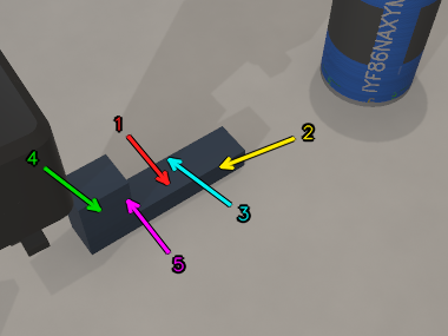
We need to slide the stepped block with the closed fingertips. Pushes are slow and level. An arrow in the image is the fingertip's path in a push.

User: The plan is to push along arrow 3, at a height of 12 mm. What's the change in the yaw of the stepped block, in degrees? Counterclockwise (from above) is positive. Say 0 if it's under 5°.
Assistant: 31
